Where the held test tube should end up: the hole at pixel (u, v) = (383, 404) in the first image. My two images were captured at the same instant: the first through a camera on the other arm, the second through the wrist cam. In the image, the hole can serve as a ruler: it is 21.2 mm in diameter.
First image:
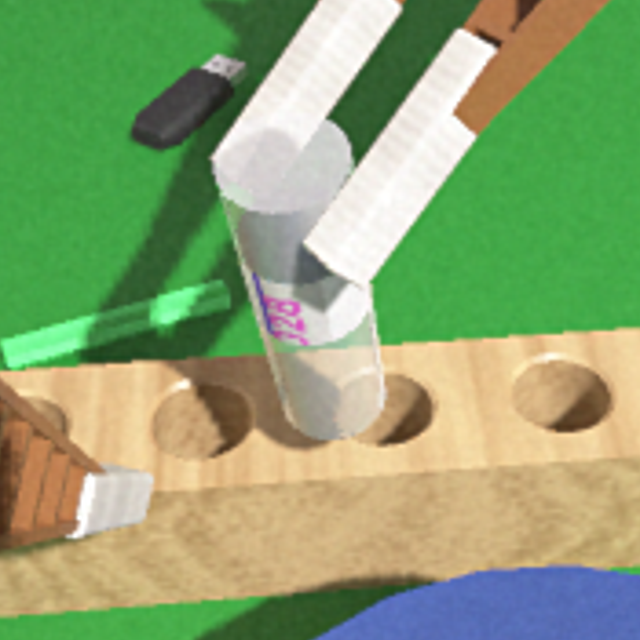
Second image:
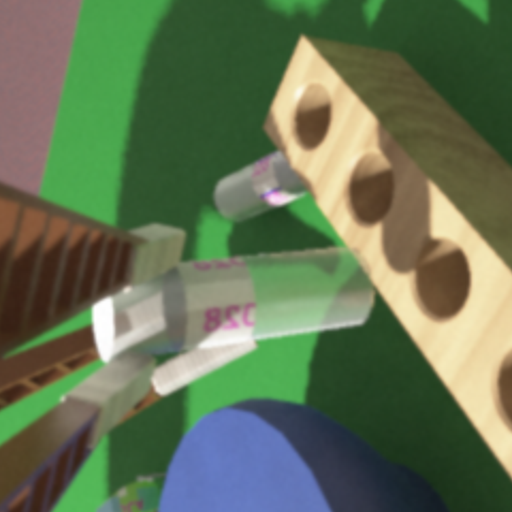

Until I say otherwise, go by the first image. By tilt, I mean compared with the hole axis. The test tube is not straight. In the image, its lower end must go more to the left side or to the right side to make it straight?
left
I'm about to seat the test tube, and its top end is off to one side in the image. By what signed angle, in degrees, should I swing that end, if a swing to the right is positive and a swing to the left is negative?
4°
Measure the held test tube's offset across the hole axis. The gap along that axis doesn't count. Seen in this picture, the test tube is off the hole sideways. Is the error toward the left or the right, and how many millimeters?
Toward the left, 10 mm
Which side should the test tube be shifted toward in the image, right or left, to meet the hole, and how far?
Right, 10 mm
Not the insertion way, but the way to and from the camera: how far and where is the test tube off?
12 mm too close to the camera
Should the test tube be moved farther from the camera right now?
Yes
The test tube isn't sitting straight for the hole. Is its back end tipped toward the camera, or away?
Toward
